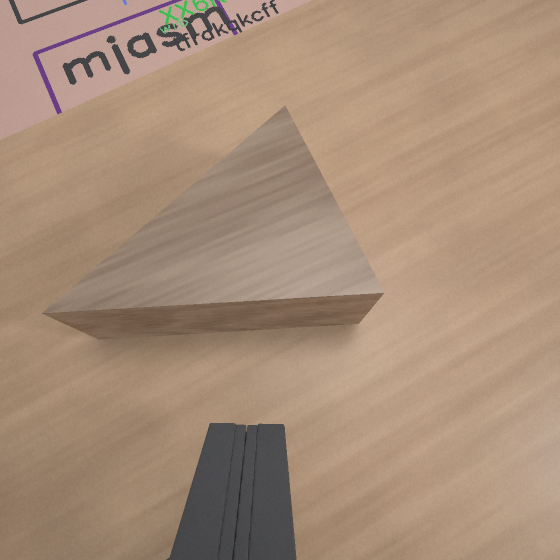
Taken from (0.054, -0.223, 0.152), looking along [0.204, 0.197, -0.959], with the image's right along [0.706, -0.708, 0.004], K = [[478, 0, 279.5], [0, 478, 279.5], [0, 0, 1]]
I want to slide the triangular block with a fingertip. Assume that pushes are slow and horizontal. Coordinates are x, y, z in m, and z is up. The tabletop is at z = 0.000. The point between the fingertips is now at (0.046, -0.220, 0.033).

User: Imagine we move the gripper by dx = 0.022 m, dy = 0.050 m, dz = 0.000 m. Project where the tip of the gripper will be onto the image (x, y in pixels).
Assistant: (174, 236)

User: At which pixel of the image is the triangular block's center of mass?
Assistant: (245, 256)

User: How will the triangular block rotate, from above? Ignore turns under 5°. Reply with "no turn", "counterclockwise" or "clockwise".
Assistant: clockwise
